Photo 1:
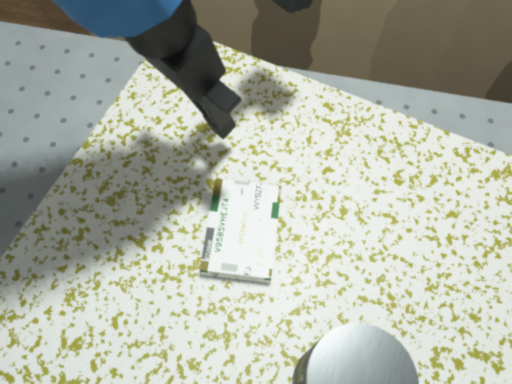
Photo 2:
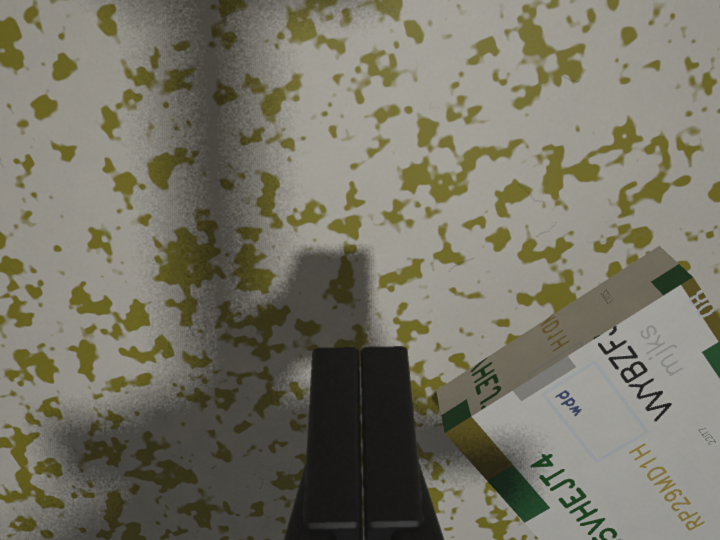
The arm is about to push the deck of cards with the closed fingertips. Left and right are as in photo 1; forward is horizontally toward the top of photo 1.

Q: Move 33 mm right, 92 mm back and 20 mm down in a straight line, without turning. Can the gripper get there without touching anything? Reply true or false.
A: true
